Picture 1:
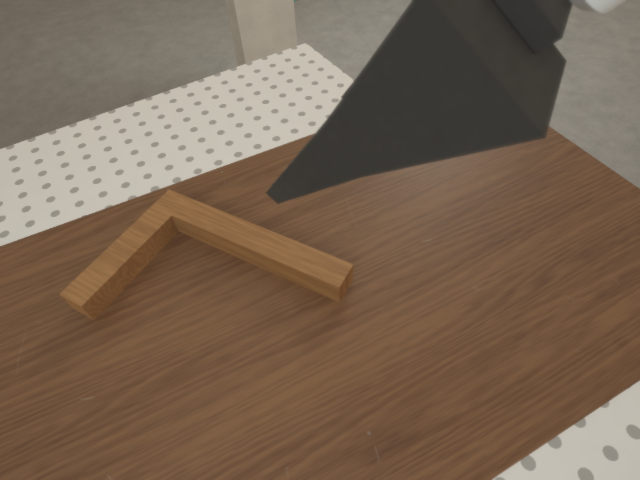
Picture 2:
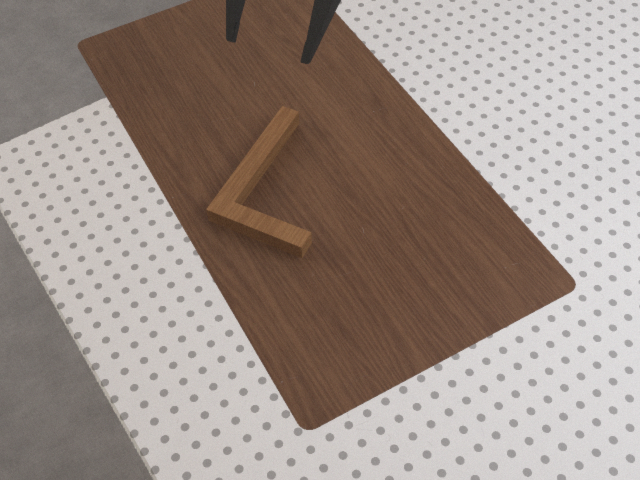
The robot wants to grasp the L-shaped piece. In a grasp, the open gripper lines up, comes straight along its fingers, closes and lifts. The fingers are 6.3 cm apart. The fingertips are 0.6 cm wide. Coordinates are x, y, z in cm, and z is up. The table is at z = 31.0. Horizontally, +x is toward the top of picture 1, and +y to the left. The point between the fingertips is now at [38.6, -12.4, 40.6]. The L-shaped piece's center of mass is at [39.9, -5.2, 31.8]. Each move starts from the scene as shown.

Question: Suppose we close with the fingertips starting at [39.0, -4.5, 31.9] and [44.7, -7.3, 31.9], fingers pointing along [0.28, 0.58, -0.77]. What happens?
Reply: It's held firmly, and lifts cleanly.

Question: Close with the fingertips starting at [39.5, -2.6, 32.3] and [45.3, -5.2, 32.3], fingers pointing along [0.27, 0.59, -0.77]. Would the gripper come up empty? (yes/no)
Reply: no

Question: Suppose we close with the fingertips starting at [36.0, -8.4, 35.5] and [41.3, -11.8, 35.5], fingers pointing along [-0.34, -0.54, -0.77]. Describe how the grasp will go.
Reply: The fingers miss it, and close on air.

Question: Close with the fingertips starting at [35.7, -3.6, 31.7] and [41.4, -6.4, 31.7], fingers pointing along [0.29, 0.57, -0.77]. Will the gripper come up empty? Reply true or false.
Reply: true

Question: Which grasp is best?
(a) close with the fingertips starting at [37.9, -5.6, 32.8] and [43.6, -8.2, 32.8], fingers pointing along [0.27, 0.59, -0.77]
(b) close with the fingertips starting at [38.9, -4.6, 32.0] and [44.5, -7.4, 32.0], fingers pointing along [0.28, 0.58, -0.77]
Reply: (b)

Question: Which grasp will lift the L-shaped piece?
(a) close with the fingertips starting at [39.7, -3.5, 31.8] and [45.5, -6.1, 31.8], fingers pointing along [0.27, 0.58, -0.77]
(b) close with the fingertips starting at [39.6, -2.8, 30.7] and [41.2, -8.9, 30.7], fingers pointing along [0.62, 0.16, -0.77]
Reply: (a)
